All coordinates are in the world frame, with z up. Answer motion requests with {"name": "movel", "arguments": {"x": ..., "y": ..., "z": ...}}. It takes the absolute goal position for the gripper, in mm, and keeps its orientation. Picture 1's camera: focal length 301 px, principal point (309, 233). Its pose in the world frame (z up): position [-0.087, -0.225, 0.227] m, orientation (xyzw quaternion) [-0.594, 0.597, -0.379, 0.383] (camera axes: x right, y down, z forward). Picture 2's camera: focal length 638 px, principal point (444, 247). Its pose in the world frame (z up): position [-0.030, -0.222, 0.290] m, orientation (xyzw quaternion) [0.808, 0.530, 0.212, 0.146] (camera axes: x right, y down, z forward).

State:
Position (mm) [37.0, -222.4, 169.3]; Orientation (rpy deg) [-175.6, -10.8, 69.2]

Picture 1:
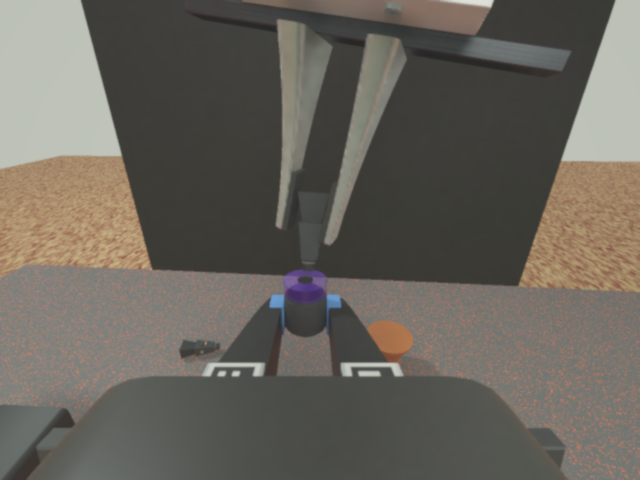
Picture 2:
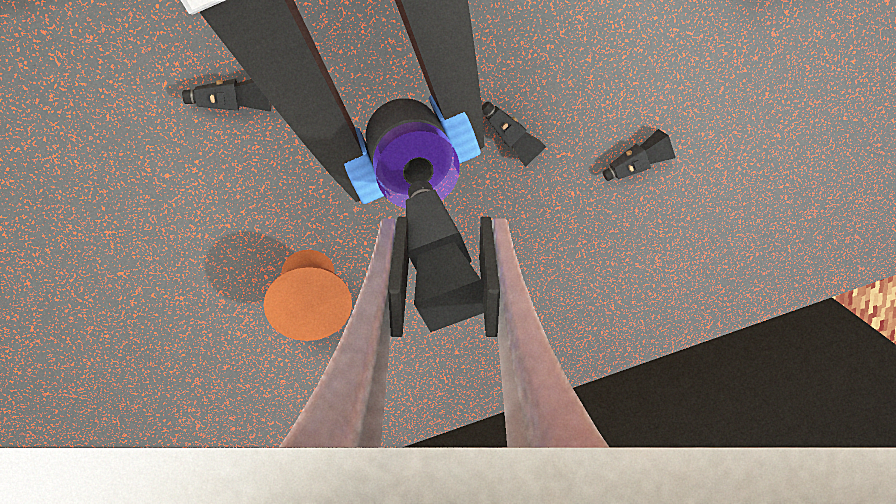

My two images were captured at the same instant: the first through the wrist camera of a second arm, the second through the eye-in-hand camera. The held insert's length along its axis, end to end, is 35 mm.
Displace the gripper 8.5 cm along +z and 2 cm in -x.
{"name": "movel", "arguments": {"x": 17.0, "y": -222.4, "z": 254.3}}

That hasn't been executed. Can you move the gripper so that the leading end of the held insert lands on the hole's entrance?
{"name": "movel", "arguments": {"x": 34.4, "y": -221.1, "z": 165.8}}
